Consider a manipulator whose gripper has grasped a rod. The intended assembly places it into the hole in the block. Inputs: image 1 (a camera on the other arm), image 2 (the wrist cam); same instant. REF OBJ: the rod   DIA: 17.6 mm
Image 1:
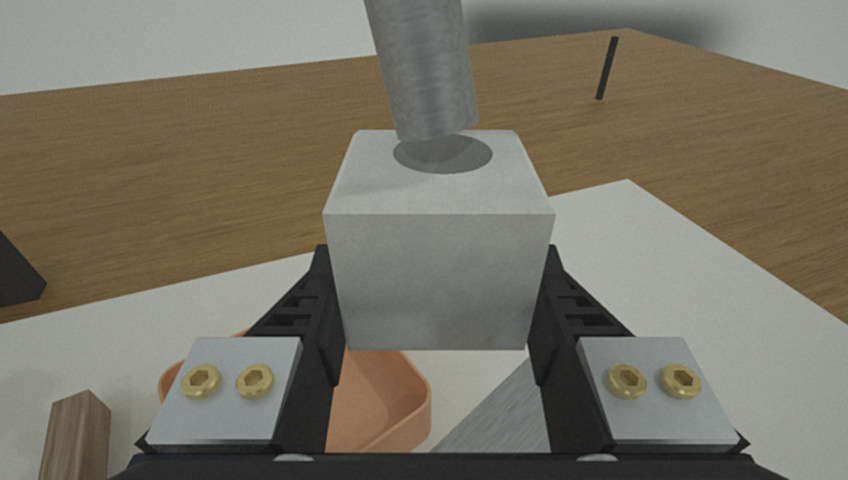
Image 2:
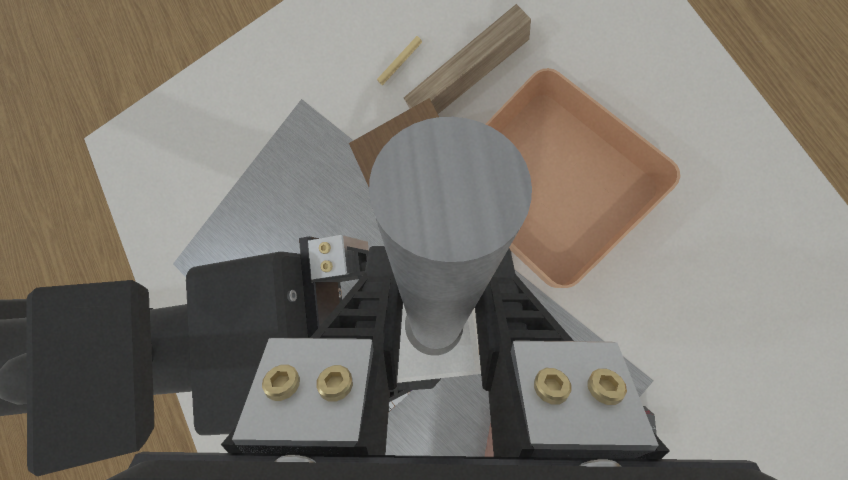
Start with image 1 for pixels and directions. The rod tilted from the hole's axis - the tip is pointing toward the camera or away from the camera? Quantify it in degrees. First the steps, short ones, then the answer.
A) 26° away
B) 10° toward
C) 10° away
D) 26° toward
If it were straight, the rod would be seen about 70° from end-on
It's seen about 80° from end-on
Its tail end leans 80 - 70 = 10° away from the camera, so its tip points toward the camera
So: B
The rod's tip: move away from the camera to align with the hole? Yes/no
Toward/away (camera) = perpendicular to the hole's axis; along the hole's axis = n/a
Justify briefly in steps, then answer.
Tip at (437, 128), hole at (442, 151)
Gap along the axis ≈ 4.4 mm
Pushed straight in, it lands at (437, 148)
Its miss has a component of 3.0 px away from the camera
Scale that way ≈ 1.89 px/mm
Offset = 3.0 / 1.89 = 1.6 mm
So: No
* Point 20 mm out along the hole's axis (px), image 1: (445, 49)
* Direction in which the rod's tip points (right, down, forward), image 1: [0.21, 0.87, 0.44]
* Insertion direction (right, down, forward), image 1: [0.00, 0.80, 0.60]
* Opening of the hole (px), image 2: (433, 325)
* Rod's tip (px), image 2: (436, 323)
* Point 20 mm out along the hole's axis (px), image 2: (425, 331)
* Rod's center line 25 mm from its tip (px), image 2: (437, 310)
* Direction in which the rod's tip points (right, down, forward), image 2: [0.01, 0.34, 0.94]
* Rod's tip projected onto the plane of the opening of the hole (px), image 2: (437, 321)
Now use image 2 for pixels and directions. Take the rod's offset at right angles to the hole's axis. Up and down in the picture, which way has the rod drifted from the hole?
Up
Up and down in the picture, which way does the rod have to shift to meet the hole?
Down
